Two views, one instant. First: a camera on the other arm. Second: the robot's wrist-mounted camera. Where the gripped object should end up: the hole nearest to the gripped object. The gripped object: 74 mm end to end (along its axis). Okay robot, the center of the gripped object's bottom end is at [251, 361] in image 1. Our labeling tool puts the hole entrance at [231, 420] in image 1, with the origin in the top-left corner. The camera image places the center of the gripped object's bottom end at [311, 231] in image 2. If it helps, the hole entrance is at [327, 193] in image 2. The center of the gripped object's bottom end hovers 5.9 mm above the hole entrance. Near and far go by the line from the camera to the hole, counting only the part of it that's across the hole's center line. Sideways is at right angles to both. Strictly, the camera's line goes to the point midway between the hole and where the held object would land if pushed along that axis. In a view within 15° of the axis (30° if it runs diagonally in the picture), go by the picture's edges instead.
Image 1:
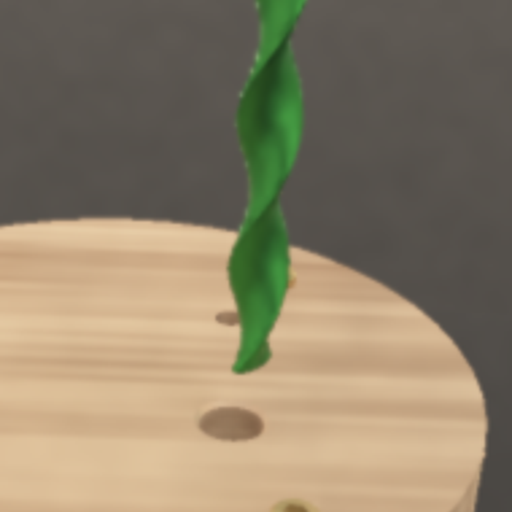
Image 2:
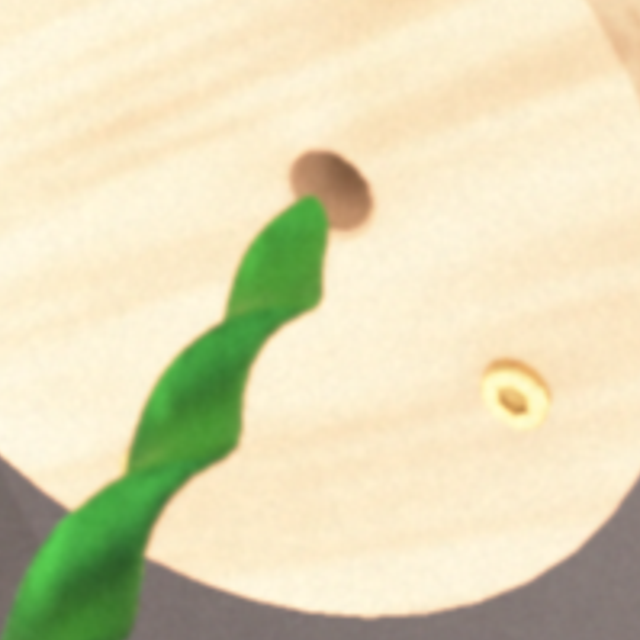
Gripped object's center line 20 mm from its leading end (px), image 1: [267, 143]
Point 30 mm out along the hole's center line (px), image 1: [253, 93]
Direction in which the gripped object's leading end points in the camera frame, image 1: [-0.02, 0.84, 0.54]
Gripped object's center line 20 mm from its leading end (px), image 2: [180, 439]
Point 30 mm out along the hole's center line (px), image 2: [129, 503]
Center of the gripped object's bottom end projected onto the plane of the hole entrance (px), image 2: [342, 183]
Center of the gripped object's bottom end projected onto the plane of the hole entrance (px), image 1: [247, 418]
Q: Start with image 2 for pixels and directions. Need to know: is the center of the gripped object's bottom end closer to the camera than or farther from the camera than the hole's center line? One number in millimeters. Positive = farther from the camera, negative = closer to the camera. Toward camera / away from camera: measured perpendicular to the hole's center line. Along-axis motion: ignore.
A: -1.4
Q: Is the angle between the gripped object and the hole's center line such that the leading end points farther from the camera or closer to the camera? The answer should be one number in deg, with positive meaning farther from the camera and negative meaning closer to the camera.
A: 0.0
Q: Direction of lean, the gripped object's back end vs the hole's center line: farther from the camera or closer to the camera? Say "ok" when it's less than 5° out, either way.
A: ok
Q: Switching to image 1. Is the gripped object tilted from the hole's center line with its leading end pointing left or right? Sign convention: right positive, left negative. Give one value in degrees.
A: 0.0
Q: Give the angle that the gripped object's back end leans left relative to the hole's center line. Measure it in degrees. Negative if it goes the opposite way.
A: 0.0
